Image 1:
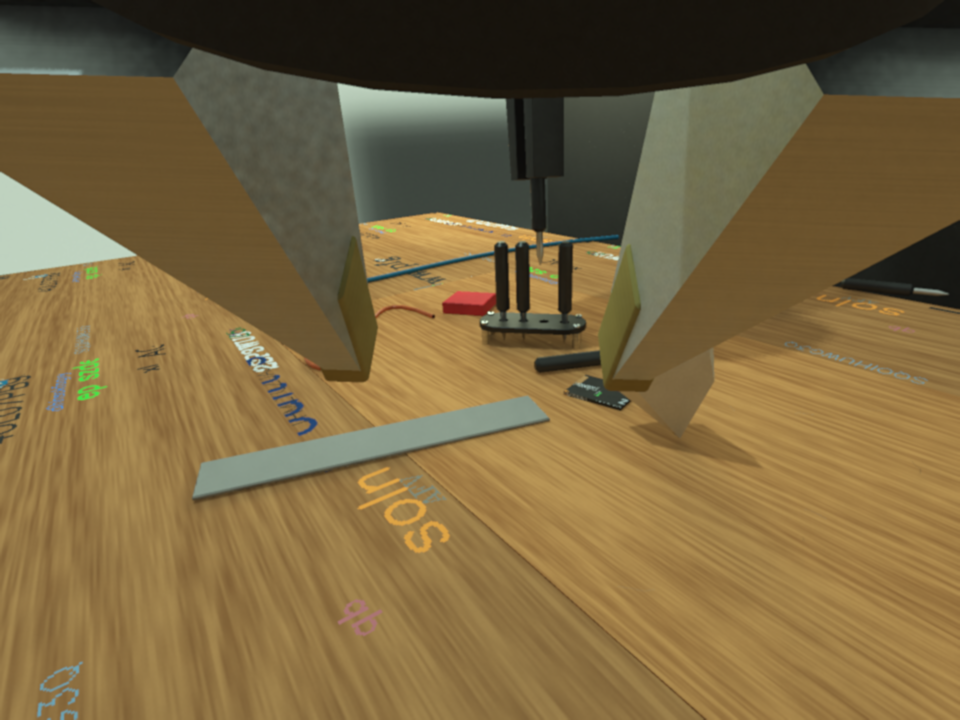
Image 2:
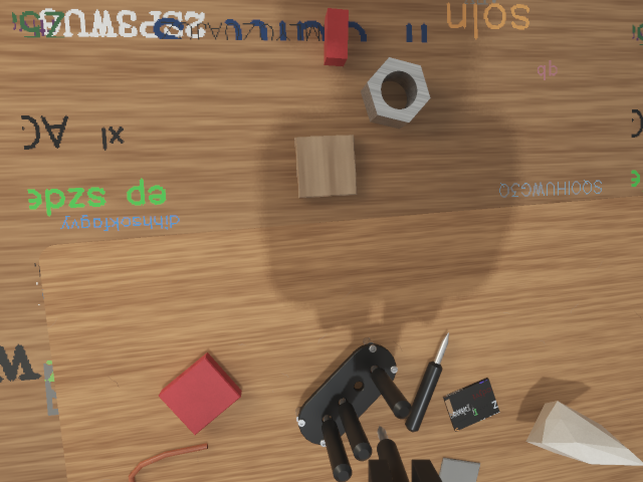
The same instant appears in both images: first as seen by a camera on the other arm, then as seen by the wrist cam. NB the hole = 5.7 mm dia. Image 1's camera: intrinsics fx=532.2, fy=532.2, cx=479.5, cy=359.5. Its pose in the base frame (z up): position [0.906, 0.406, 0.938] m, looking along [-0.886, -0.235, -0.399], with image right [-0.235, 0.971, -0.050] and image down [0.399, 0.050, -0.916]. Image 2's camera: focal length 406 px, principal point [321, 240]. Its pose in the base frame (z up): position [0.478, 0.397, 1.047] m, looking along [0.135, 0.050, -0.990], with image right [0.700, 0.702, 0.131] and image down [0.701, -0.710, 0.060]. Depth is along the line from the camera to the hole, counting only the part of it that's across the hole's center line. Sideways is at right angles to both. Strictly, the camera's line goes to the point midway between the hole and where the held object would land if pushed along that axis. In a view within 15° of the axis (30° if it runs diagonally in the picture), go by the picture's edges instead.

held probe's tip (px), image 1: [540, 265]
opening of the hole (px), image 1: [543, 321]
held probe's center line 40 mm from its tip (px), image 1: [538, 196]
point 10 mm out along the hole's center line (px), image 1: [543, 306]
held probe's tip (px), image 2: [379, 426]
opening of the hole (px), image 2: [359, 386]
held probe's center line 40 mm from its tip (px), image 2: [394, 472]
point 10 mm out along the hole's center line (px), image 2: [363, 394]
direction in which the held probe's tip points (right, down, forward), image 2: [0.00, 0.00, 1.00]
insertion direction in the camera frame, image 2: [-0.13, -0.06, 0.99]
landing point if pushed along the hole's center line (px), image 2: [362, 393]
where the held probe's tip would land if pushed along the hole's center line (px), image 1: [540, 323]
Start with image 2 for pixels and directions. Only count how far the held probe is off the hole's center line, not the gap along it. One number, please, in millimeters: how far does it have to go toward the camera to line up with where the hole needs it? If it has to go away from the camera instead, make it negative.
+4 mm
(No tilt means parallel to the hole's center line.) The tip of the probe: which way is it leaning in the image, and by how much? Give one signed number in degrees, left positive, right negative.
-5°
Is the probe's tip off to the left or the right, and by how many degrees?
The right, 5°
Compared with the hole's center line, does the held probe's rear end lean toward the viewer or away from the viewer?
toward
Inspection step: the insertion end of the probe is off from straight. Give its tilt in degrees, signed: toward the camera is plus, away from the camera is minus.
-7°
